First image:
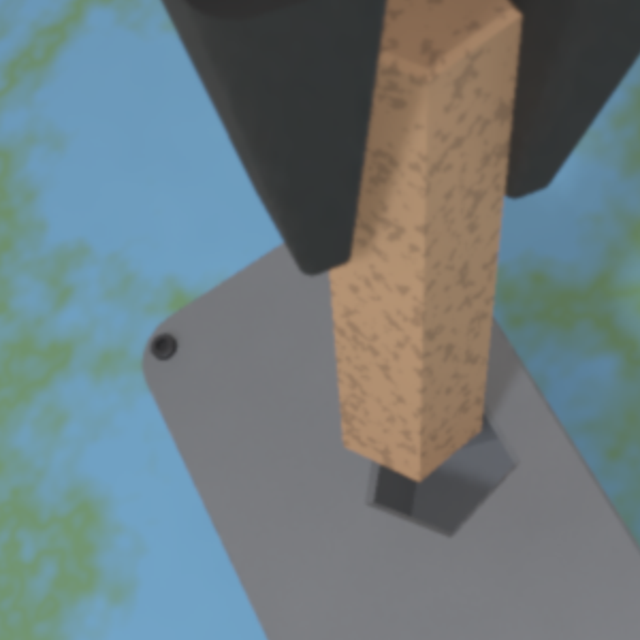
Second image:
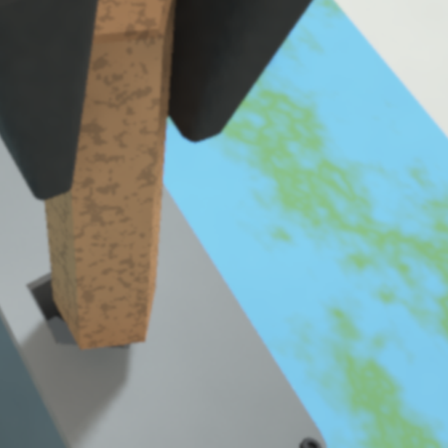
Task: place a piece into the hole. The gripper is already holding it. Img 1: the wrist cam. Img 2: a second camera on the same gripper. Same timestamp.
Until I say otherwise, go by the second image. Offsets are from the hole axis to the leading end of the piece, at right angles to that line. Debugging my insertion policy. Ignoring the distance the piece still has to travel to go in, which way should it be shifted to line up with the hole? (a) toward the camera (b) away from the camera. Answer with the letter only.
b
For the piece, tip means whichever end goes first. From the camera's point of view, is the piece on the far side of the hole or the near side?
The near side
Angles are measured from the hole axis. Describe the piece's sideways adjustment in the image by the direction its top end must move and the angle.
Right, 14°
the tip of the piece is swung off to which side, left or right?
right
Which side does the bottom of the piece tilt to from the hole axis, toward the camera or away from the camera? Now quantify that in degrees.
away, 14°
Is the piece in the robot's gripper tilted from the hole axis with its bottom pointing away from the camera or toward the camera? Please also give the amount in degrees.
away, 14°
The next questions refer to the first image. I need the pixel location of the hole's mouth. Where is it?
(437, 459)
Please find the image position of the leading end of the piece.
(409, 422)
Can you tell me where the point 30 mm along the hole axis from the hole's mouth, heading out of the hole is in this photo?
(370, 370)
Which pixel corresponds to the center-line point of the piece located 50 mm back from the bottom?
(410, 176)
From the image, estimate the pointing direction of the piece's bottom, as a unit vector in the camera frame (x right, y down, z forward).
[0.00, 0.45, 0.89]
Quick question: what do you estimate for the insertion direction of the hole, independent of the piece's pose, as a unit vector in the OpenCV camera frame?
[0.30, 0.30, 0.91]
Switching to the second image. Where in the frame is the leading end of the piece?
(107, 310)
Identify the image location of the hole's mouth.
(86, 305)
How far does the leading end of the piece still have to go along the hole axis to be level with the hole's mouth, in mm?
4.6 mm
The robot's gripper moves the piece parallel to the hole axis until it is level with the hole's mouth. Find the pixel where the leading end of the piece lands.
(100, 324)
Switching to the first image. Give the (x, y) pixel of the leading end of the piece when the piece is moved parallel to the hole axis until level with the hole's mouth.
(418, 434)
